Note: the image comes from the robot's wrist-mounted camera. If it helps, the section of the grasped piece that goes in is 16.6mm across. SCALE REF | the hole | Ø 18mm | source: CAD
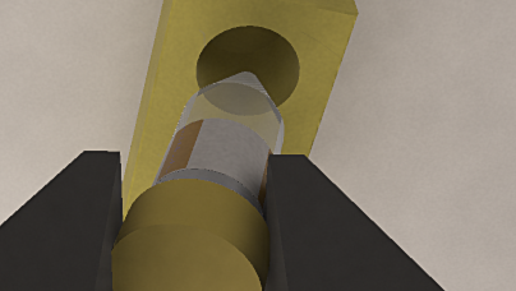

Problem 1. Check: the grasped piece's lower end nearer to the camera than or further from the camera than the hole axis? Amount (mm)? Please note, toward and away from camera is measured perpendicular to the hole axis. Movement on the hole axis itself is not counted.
2 mm further
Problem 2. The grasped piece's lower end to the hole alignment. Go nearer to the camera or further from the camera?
Nearer
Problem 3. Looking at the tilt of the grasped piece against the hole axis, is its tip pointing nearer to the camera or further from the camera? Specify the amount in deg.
2.1° further
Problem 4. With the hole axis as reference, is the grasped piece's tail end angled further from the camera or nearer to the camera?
Nearer
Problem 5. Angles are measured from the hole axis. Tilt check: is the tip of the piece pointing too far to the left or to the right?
right
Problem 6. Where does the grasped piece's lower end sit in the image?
[246, 82]
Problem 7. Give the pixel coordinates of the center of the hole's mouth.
[247, 72]
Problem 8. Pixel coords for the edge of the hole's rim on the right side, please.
[299, 67]
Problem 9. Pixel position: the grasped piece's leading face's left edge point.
[234, 82]
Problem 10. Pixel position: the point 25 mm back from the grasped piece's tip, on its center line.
[221, 163]
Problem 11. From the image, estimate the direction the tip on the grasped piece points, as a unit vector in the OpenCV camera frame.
[0.19, -0.48, 0.85]
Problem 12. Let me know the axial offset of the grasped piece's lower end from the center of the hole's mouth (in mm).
1
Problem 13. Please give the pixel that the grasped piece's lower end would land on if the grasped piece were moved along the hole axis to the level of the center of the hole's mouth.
[246, 80]
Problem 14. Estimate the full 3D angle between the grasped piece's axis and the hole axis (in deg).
11.1
